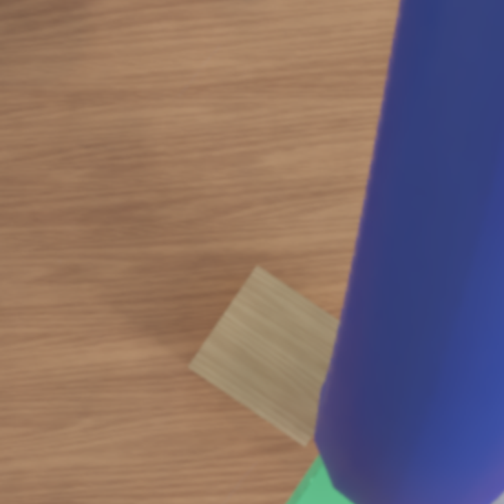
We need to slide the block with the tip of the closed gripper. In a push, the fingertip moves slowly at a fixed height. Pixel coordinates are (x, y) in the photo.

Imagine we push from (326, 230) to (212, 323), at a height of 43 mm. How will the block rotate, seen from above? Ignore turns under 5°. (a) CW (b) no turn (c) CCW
c

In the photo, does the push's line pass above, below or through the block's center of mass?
Above it

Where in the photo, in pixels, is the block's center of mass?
(280, 357)

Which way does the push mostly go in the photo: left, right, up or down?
left
